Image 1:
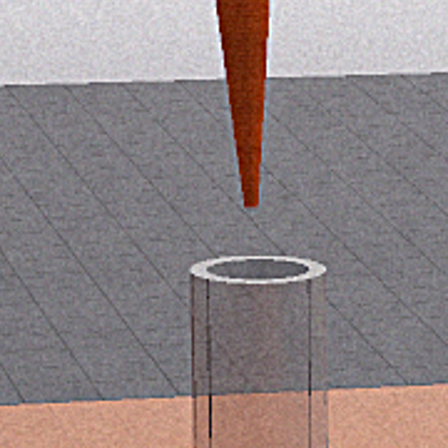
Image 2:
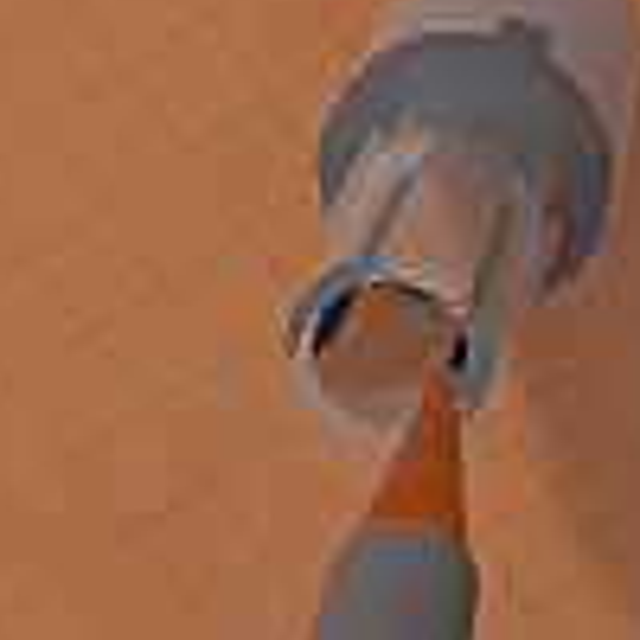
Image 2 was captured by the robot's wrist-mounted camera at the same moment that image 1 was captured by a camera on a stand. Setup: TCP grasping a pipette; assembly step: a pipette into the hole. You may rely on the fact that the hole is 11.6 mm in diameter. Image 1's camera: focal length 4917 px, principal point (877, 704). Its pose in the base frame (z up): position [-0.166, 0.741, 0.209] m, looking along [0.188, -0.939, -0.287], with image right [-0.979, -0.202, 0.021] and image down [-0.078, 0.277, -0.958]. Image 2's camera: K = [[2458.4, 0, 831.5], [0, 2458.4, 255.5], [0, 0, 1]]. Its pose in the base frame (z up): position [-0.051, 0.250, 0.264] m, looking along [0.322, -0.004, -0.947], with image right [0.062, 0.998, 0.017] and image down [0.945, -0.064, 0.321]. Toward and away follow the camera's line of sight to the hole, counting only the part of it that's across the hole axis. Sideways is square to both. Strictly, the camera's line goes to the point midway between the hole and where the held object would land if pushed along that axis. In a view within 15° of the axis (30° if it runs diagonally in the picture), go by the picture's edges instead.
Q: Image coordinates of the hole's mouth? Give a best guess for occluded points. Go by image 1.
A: (258, 269)

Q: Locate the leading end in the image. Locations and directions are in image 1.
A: (251, 206)

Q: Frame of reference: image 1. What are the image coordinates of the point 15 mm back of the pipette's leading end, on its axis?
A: (245, 75)

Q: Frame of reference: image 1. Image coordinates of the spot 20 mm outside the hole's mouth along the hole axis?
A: (255, 94)

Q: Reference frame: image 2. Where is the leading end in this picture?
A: (445, 378)

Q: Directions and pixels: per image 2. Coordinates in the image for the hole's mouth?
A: (389, 355)

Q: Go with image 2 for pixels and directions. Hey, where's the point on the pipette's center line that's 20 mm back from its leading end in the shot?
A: (421, 495)

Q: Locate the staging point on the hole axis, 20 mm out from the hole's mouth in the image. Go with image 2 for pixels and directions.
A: (343, 463)

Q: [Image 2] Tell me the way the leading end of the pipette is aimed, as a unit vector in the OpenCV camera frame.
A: [-0.07, -0.32, 0.94]

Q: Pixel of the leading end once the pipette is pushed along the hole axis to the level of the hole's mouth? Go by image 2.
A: (460, 336)

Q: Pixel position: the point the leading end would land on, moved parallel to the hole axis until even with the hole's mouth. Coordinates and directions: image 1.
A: (252, 279)

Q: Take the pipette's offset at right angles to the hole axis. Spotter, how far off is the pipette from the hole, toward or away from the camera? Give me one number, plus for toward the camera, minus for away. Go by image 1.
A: +5.4 mm

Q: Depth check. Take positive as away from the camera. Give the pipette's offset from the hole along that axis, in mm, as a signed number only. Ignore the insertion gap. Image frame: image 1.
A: -5.4

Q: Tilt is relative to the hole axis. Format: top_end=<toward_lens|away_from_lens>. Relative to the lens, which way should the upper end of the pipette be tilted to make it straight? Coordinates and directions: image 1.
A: top_end=away_from_lens

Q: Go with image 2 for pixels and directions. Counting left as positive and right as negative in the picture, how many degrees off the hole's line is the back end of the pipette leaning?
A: -3°

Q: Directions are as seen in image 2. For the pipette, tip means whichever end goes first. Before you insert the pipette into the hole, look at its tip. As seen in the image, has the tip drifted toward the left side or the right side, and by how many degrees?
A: The left side, 3 degrees
